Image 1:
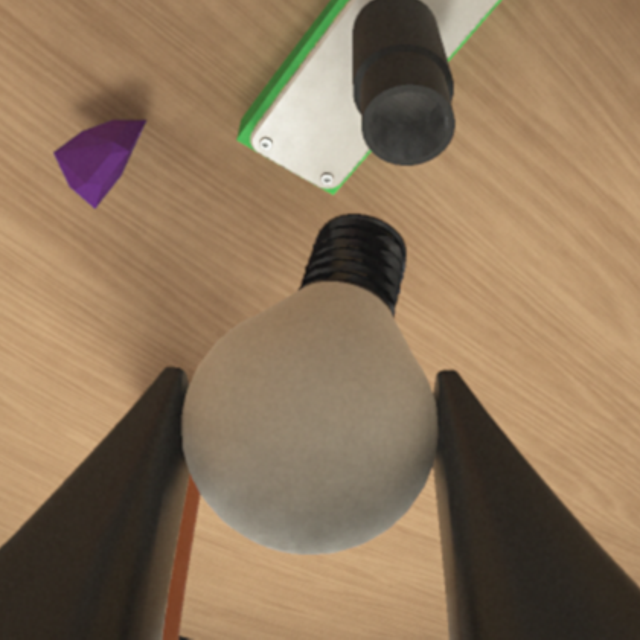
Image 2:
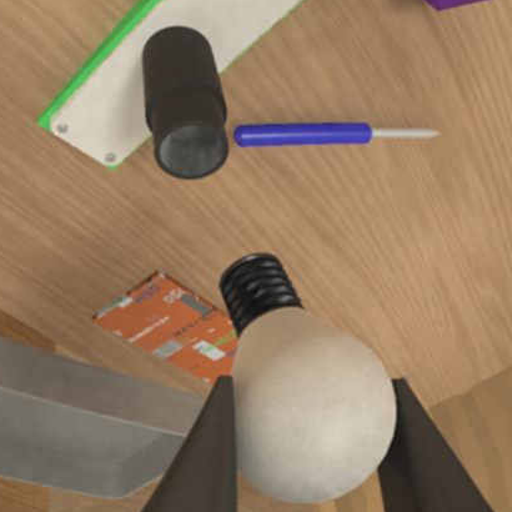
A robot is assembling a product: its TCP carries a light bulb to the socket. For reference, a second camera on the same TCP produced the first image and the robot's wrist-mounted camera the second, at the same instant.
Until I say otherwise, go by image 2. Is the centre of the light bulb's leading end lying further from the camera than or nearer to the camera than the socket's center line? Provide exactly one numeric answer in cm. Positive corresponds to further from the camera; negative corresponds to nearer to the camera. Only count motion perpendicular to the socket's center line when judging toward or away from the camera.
0.46
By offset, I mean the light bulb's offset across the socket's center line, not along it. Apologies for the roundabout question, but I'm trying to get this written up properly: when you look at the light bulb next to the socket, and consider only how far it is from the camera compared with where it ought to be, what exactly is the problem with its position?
It's too far from the camera
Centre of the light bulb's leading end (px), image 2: (249, 275)
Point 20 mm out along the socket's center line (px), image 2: (197, 199)
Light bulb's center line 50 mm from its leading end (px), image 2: (327, 464)
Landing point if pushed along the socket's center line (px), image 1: (359, 122)
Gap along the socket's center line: 4.35 cm
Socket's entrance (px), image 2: (191, 151)
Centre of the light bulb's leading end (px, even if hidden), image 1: (362, 245)
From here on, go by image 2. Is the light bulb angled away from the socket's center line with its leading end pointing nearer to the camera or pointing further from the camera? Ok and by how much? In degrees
0.0°
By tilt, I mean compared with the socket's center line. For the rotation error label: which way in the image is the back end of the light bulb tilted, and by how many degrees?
Right, 12.5°
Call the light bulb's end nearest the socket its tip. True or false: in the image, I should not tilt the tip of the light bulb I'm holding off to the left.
True
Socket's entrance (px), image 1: (408, 126)
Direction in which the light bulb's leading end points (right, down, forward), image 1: [0.21, -0.62, 0.76]
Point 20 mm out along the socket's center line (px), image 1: (415, 176)
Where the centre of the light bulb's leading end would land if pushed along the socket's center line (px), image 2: (228, 158)
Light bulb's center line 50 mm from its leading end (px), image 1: (289, 499)
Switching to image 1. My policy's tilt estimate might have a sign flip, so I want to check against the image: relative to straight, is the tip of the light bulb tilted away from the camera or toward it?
The tip is tilted toward the camera.
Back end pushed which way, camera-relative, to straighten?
Toward the camera.
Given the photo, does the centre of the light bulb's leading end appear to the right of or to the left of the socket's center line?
Left
